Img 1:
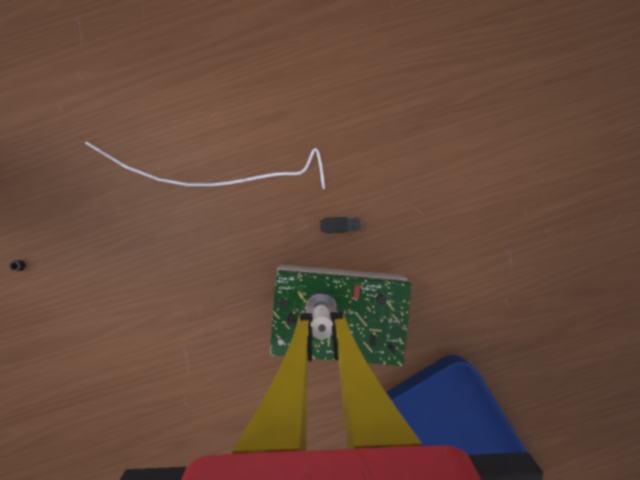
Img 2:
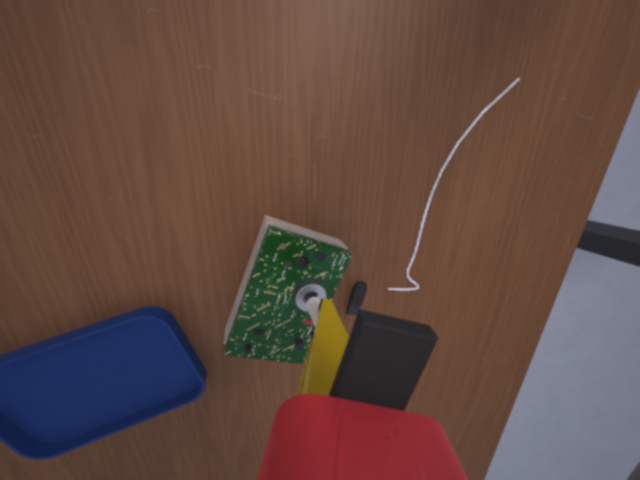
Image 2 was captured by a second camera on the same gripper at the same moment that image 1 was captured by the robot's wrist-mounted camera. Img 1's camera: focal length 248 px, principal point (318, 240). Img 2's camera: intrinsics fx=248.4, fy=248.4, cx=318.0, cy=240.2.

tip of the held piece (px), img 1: (321, 311)
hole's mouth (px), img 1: (321, 309)
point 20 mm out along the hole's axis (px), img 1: (321, 318)
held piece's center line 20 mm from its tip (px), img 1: (321, 321)
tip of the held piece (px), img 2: (313, 303)
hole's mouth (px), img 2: (311, 298)
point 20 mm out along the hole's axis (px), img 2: (318, 314)
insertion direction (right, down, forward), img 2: [-0.26, -0.33, 0.91]
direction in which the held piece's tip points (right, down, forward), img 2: [-0.26, -0.33, 0.91]
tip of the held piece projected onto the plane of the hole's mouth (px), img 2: (311, 298)
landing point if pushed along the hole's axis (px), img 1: (321, 309)
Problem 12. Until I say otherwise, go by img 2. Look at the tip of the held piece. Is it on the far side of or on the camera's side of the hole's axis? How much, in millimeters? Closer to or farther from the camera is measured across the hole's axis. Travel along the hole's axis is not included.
0.0 mm
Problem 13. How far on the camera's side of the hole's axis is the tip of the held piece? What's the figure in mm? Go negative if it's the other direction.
0.0
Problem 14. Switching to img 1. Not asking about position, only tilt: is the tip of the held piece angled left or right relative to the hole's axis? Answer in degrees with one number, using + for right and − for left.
0
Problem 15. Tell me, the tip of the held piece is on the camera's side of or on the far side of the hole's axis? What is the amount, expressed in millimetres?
0.0 mm
